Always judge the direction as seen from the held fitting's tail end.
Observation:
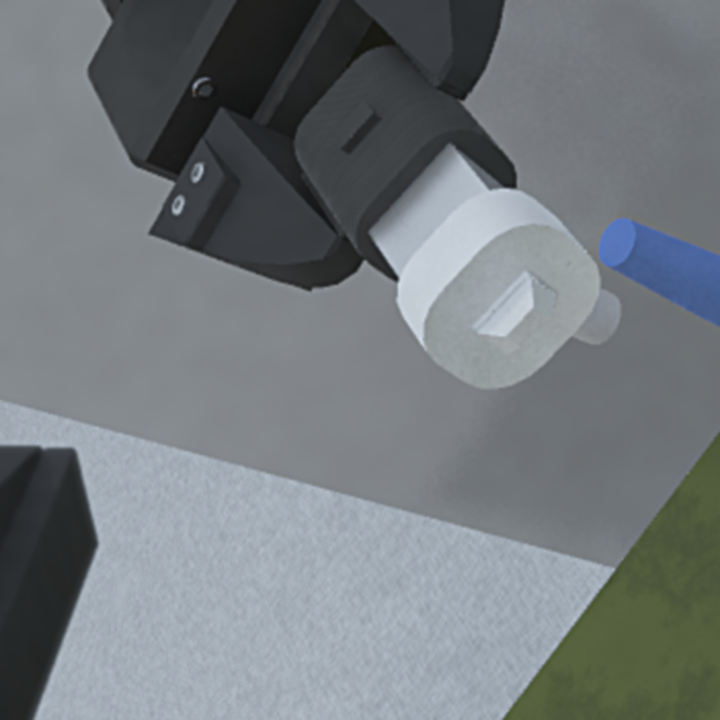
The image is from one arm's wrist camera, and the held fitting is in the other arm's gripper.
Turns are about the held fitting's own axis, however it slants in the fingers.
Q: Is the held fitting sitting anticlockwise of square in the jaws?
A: Yes
